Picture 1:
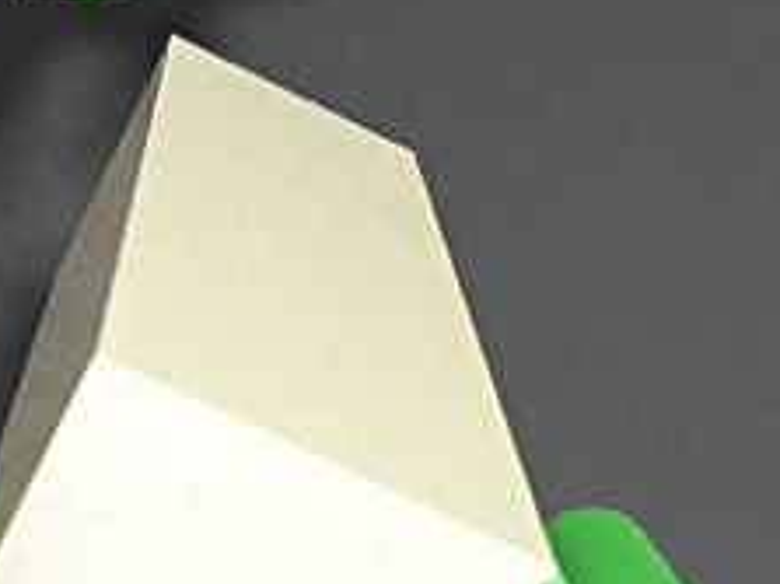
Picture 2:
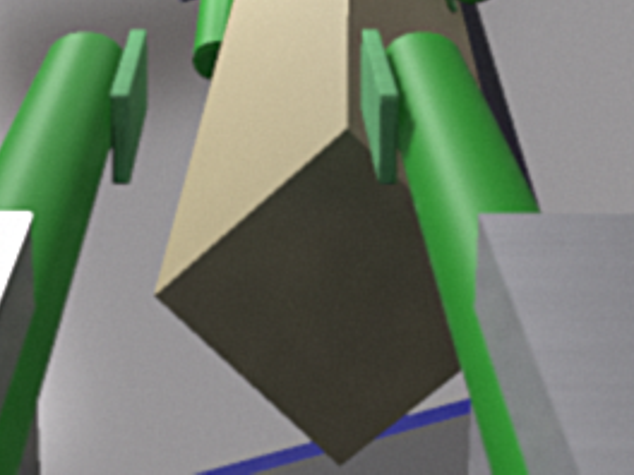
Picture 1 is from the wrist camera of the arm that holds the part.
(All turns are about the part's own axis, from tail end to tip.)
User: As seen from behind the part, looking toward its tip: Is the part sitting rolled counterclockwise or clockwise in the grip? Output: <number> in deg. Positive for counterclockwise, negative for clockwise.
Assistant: -26

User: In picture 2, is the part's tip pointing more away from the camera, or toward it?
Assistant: toward

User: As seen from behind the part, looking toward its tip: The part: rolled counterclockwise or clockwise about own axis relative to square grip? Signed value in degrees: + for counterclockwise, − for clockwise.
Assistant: -26
